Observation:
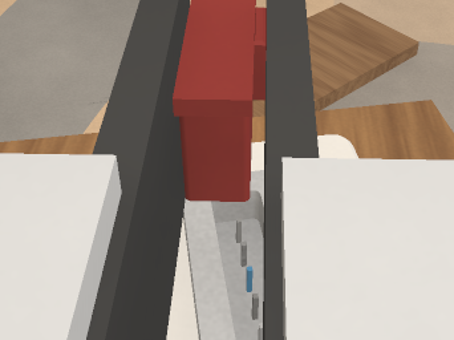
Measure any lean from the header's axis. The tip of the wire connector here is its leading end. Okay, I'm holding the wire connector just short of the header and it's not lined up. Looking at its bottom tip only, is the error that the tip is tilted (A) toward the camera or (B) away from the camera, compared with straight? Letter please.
B
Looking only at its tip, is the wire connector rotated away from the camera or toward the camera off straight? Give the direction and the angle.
Away from the camera, 2°
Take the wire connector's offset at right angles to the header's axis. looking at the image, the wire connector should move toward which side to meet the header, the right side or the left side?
the right side
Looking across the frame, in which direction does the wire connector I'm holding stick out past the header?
To the left.
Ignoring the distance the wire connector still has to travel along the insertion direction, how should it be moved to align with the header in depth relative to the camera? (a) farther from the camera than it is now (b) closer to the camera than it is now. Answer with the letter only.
b
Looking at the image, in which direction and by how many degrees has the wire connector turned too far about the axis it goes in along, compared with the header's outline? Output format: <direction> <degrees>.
clockwise 12
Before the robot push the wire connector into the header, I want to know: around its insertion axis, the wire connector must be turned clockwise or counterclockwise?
Counterclockwise
